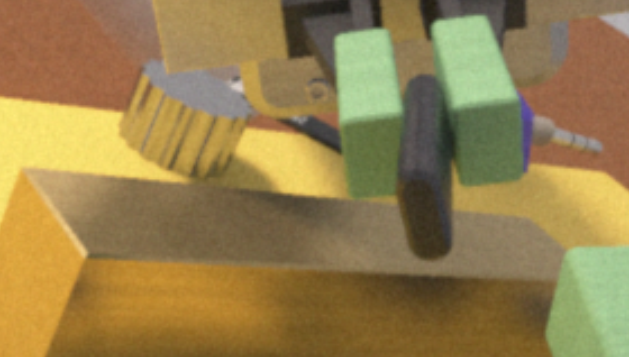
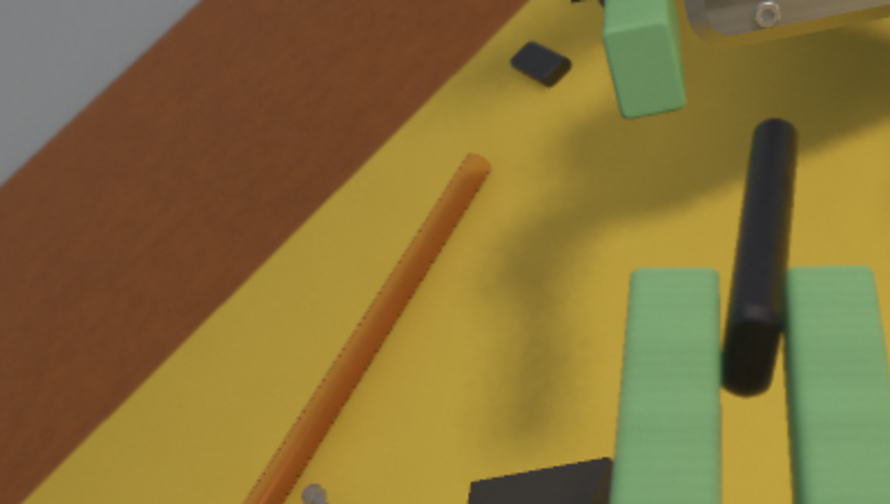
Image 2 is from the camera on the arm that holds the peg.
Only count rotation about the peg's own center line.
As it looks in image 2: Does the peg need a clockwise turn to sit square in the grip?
No
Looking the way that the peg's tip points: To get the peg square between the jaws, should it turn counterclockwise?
Yes
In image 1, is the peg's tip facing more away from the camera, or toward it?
Toward
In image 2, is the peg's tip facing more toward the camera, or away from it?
Away
